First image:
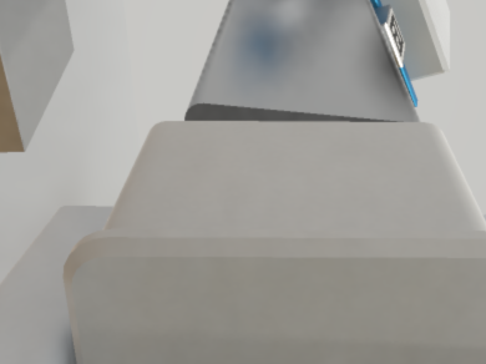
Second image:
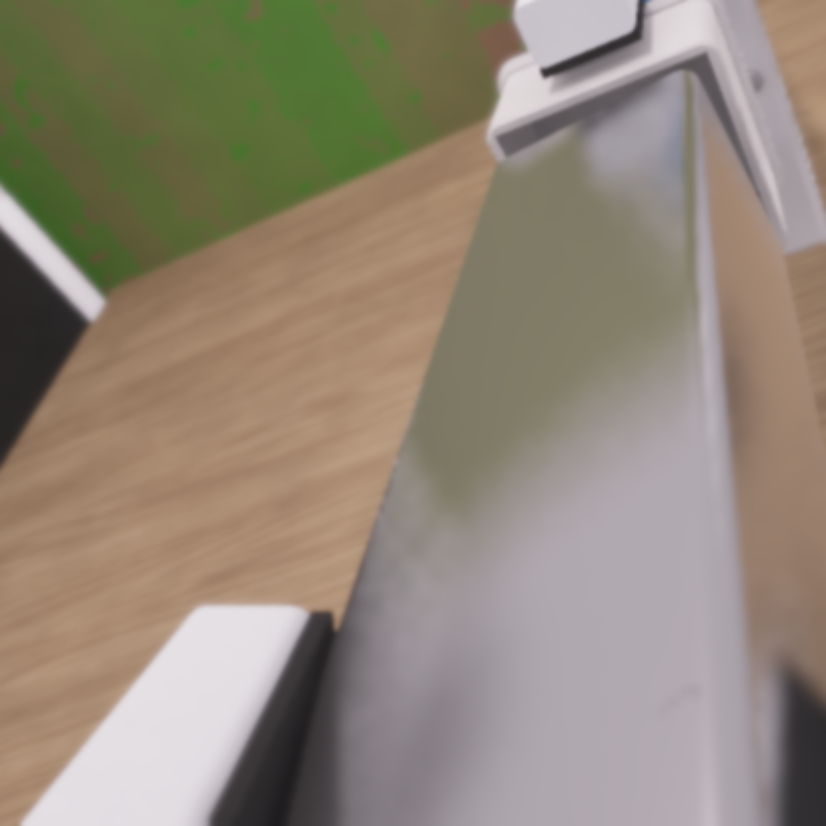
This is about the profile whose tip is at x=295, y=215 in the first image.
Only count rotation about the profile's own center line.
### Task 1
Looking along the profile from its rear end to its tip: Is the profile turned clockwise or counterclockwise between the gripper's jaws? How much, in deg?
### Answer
counterclockwise, 29°
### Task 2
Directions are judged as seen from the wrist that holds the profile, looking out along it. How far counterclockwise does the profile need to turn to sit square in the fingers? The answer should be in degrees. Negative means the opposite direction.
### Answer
-29
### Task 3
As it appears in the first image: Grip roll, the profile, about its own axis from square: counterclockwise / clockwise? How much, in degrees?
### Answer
clockwise, 29°
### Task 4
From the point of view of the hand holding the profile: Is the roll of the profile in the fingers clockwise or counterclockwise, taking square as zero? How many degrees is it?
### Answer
counterclockwise, 29°
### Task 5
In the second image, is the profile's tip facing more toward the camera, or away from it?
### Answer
away
